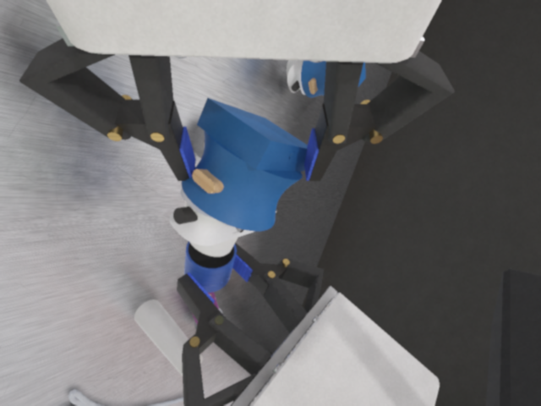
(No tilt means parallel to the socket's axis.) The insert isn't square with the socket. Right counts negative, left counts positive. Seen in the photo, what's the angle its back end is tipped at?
-14.7°

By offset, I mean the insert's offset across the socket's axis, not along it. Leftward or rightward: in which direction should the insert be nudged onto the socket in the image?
Rightward

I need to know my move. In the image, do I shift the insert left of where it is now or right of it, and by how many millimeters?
Right of it, 2.0 mm

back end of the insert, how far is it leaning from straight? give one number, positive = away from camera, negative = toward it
+14.8°
